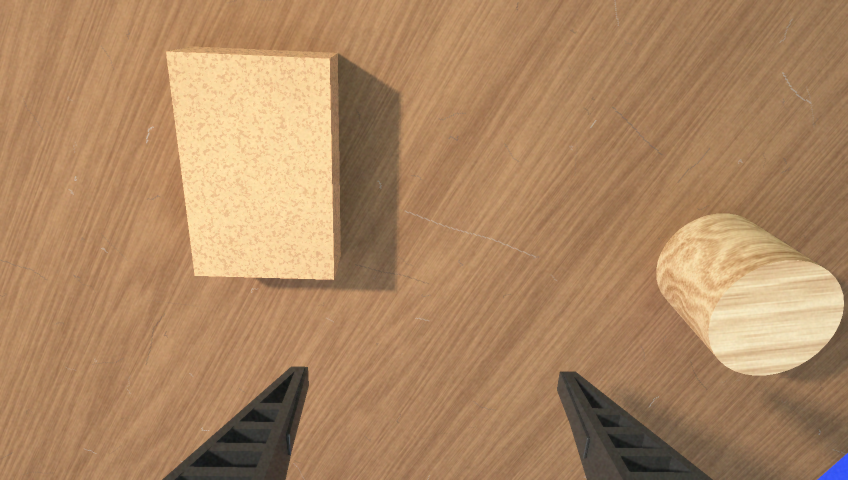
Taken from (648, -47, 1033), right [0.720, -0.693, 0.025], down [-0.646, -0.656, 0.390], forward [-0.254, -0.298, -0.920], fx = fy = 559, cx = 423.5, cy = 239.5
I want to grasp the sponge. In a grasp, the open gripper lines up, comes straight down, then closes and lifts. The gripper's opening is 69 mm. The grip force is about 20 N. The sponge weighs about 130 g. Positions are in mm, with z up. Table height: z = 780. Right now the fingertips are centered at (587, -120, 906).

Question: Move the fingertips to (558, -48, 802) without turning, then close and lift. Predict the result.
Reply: It's held firmly, and lifts cleanly.

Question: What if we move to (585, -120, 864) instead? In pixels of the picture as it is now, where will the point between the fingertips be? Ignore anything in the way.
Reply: (425, 306)

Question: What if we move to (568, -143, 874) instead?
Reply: (435, 392)

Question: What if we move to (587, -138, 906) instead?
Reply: (479, 416)

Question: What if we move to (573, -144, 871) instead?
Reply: (451, 380)
